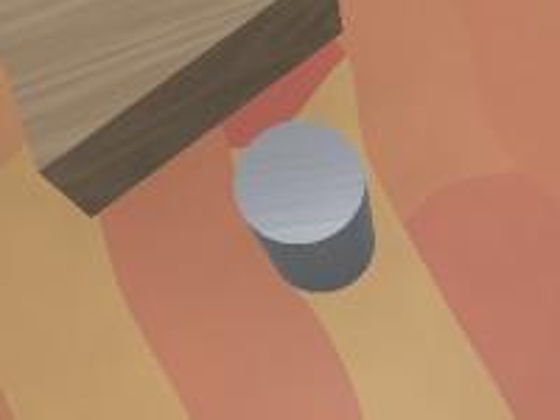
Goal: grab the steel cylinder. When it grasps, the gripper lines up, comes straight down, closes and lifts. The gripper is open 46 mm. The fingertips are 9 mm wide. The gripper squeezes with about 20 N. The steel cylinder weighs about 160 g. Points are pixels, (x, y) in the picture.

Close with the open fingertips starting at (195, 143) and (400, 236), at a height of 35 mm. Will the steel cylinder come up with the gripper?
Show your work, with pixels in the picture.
Way in: clear.
The fingers overlap it by 4 mm from their tips.
Width at the pads: 25 mm
Once gripped, the pads press on it head-on.
Weight: about 160 g
Center of mass: (311, 214), 1 mm horizontally from the middle of where it's gripped
The pads can hold that.
Answer: Yes.
